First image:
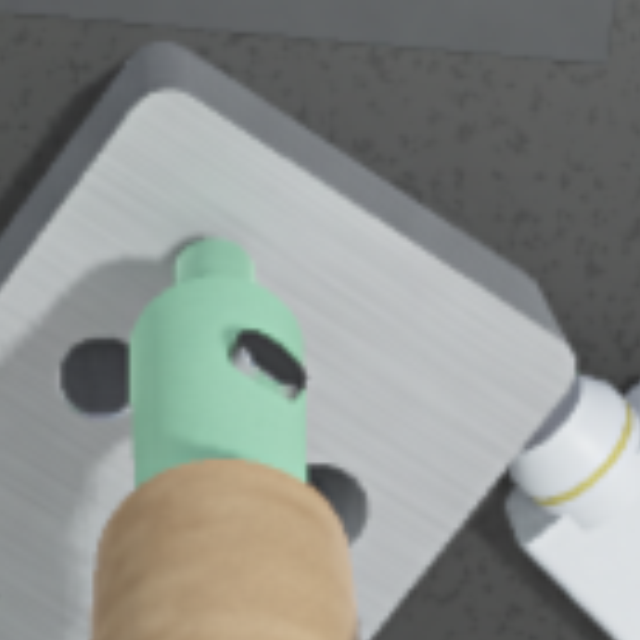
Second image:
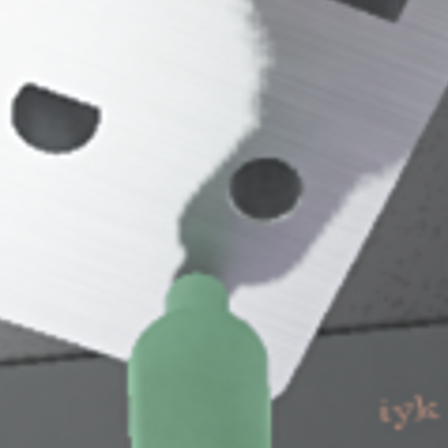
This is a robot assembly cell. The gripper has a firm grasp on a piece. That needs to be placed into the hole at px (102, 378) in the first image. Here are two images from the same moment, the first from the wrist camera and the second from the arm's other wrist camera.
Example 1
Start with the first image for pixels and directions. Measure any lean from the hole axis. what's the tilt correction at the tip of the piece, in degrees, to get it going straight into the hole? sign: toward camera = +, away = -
-5°
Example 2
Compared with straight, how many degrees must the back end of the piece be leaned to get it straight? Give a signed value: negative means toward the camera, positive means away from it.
-5°
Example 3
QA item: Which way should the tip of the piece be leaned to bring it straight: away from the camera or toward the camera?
The tip should be leaned 5° away from the camera.
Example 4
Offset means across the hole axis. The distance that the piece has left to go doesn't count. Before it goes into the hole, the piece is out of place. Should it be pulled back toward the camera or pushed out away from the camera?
Pushed out
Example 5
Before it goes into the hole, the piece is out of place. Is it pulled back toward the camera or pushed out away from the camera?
Pulled back
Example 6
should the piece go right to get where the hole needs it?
no
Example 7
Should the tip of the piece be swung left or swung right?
It should be swung left.
